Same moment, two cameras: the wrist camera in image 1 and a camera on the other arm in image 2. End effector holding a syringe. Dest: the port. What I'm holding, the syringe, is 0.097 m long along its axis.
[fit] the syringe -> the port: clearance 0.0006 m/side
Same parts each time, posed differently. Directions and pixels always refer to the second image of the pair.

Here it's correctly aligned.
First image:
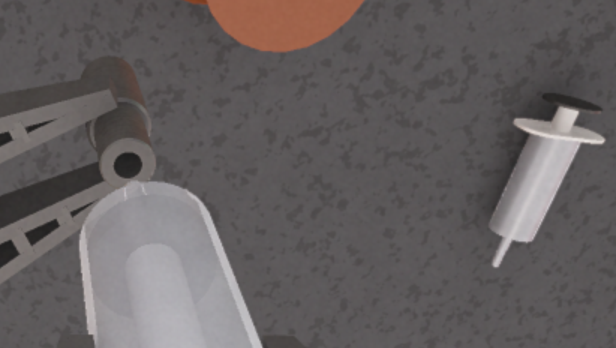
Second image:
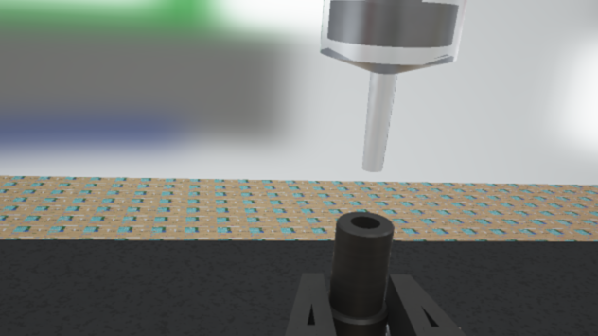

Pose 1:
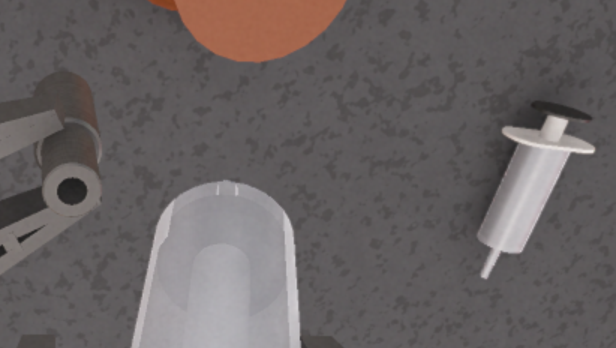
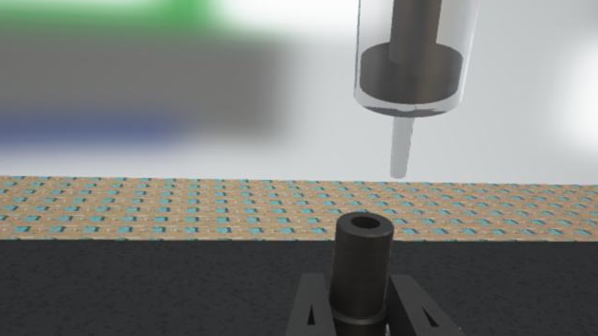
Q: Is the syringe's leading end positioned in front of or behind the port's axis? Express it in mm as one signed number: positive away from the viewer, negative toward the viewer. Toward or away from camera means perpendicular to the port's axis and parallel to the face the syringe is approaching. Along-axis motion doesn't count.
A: +29.5
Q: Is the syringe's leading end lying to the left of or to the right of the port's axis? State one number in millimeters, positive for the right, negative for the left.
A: +5.5
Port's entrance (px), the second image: (365, 222)

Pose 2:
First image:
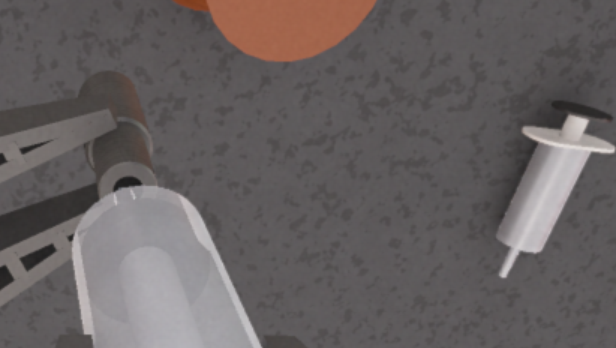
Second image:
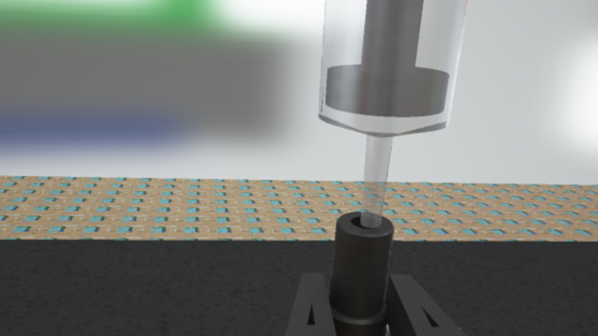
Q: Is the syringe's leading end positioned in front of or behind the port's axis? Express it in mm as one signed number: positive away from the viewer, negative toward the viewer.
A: -1.0
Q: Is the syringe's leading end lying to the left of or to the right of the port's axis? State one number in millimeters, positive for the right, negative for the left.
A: +1.0
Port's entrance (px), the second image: (365, 222)
